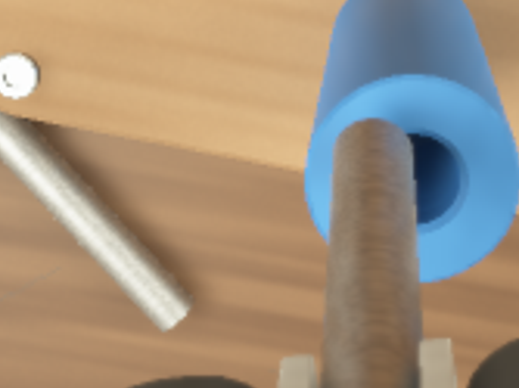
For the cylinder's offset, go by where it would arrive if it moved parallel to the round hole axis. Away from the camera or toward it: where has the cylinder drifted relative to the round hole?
Toward it
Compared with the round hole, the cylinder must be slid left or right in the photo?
Right
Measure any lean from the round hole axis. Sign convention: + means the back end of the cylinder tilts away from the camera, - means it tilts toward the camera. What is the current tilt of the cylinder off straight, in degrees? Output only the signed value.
+12
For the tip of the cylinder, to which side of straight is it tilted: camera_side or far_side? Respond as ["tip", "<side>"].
["tip", "camera_side"]
